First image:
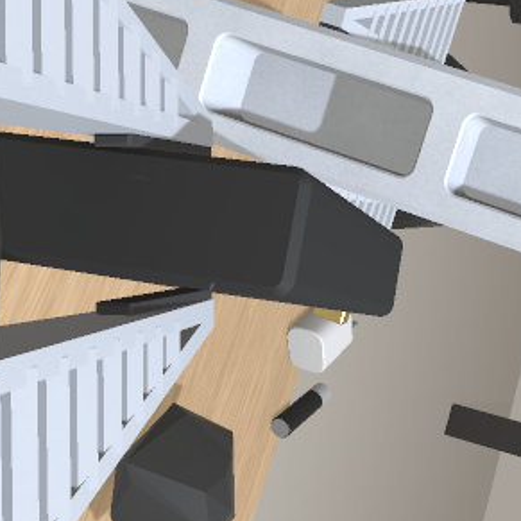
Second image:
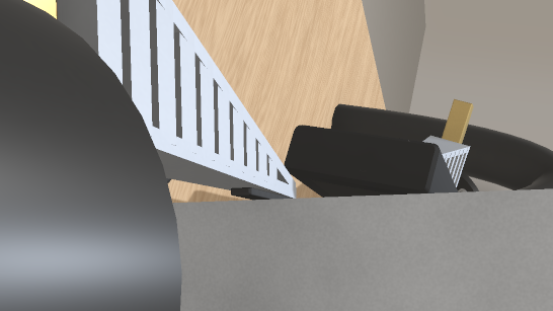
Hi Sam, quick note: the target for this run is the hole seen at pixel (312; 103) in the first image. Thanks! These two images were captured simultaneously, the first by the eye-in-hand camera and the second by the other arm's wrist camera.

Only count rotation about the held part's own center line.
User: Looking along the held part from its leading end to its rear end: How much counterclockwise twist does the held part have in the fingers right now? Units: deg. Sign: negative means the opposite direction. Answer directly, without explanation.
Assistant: 6.7
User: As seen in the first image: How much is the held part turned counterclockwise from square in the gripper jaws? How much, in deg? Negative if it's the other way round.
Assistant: -6.7
